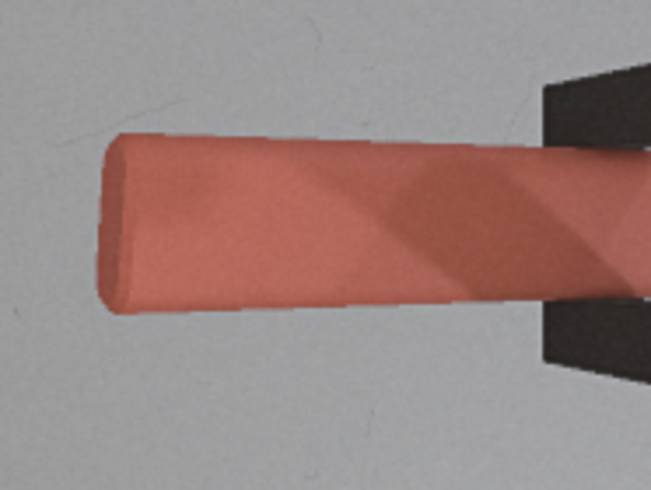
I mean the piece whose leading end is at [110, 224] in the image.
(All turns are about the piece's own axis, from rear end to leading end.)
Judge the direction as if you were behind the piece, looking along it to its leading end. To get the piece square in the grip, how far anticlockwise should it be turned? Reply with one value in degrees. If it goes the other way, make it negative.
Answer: -9
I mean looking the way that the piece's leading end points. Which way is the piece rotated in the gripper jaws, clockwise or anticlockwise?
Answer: anticlockwise
